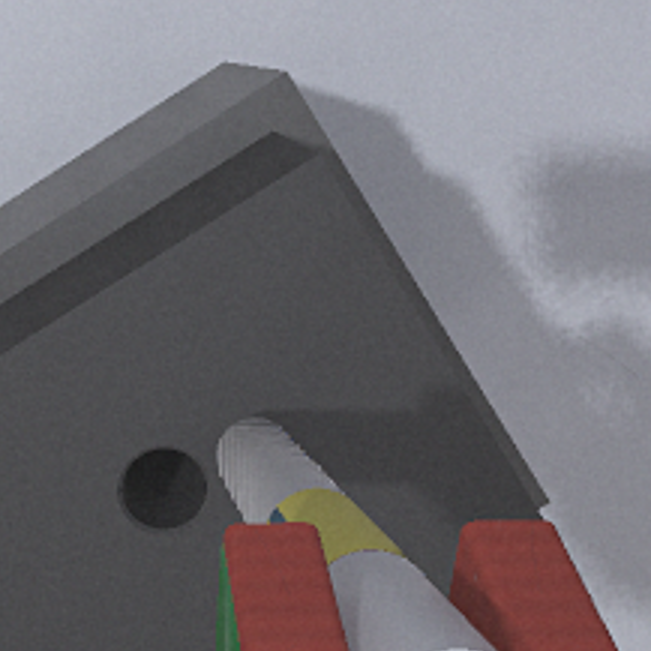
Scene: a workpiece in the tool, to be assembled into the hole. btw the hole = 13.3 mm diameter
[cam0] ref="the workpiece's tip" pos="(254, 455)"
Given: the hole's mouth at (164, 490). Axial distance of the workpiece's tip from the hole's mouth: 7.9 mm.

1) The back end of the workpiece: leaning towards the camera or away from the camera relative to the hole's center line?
towards

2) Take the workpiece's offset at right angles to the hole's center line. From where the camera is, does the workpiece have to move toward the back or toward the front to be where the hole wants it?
back

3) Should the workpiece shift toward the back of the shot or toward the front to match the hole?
Toward the back

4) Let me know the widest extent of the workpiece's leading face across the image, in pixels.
70 px

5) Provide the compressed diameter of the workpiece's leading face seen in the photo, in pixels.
69 px

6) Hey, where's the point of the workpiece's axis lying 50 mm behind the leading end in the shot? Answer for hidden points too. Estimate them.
(319, 546)

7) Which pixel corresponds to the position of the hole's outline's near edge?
(153, 451)

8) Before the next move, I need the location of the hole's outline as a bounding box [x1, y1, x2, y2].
[122, 450, 207, 530]

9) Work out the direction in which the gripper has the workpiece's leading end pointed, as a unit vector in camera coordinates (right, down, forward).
[-0.01, -0.01, 1.00]

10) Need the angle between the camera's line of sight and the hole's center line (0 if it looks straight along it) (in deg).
22°

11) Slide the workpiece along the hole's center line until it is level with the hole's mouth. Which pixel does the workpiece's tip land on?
(246, 437)

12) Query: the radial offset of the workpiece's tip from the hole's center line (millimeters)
15.3 mm
